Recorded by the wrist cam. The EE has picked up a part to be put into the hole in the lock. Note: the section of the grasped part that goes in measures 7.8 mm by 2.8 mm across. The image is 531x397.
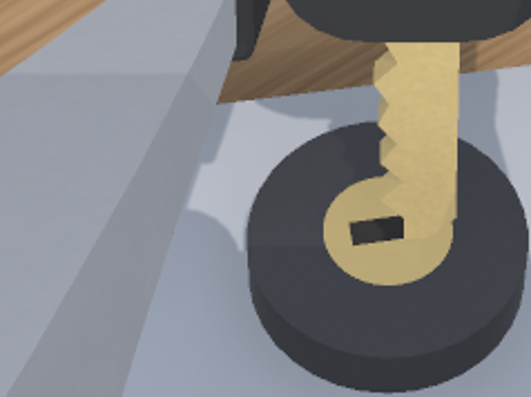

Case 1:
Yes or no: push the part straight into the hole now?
No. Turn the part 11° counterclockwise, as seen from its back end. Move the part 3 mm left and 5 mm to the far side. Then push it straight in.
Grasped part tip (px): (416, 227)
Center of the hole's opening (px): (388, 228)
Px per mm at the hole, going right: 9.4
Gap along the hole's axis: 7 mm
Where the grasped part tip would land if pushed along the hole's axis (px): (413, 272)
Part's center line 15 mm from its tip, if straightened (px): (420, 123)
